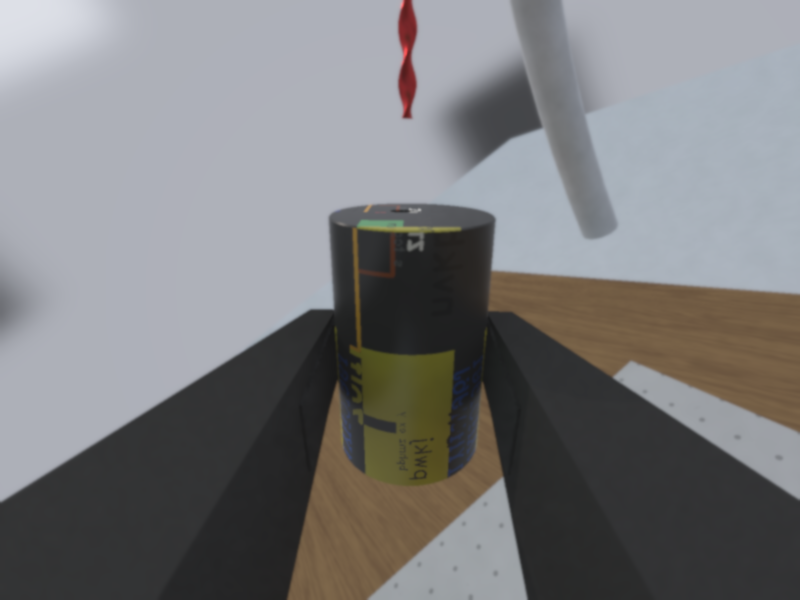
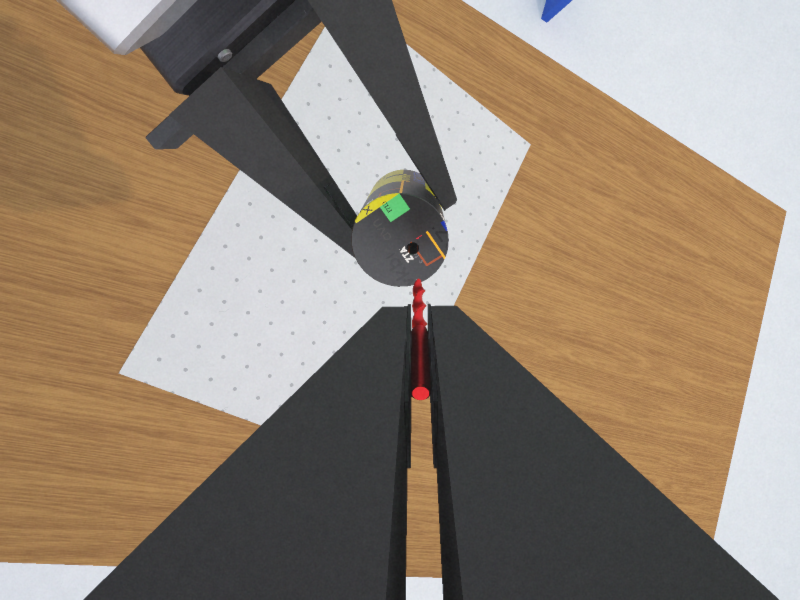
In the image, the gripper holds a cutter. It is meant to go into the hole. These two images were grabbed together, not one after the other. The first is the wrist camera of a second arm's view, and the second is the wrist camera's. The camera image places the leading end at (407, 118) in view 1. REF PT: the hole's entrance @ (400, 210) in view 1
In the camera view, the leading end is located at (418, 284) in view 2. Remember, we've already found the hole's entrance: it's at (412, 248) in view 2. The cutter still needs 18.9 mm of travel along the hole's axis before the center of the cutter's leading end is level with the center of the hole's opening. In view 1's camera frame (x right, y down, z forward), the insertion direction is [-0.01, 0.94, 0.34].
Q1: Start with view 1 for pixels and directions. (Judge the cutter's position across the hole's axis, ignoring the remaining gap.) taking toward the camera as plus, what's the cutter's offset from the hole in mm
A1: -5.6 mm
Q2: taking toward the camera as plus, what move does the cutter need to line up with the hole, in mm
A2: +5.6 mm
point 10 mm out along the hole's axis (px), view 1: (400, 162)
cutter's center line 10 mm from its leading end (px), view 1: (407, 66)
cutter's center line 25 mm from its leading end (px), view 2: (419, 323)
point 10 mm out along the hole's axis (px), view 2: (412, 258)
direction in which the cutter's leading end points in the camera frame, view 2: [0.02, -0.41, 0.91]
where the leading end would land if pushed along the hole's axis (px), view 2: (418, 262)
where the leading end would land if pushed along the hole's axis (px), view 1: (406, 207)
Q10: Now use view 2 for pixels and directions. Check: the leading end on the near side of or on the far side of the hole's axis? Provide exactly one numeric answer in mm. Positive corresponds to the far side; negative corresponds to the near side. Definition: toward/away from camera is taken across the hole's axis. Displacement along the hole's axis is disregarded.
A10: 5.4
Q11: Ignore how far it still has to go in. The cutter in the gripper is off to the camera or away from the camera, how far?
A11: Away from the camera, 5.4 mm.
